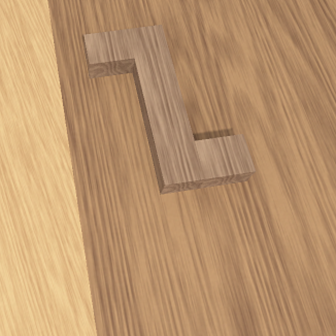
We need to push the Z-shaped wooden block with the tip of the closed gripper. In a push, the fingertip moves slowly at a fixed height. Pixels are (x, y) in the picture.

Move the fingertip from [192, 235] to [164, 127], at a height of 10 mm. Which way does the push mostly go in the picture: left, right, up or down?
up

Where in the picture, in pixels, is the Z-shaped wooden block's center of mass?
[161, 104]

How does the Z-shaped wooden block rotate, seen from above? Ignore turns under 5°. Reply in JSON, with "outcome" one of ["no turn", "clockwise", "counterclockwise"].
{"outcome": "no turn"}
